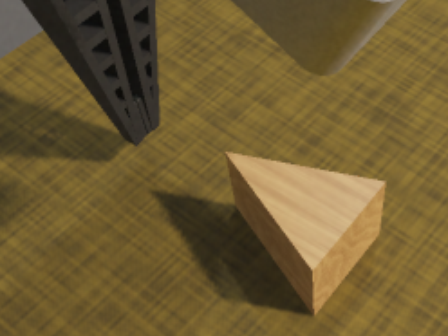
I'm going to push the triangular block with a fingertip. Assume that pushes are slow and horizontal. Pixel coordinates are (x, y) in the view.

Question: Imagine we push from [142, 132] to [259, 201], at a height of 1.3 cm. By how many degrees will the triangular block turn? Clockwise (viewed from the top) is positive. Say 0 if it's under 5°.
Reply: 0
